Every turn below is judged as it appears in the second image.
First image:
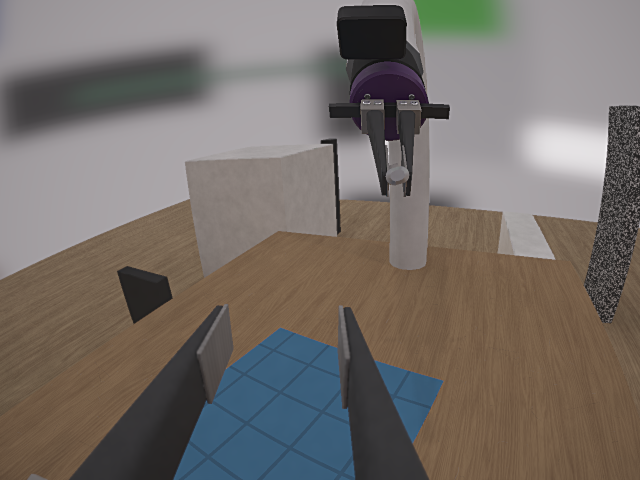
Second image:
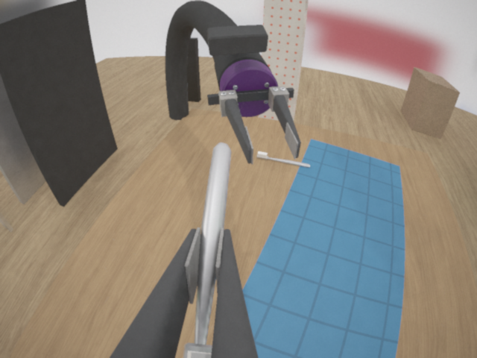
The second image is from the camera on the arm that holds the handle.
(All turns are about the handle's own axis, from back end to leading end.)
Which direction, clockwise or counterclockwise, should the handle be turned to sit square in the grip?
Counterclockwise
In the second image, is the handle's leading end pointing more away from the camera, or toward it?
Away
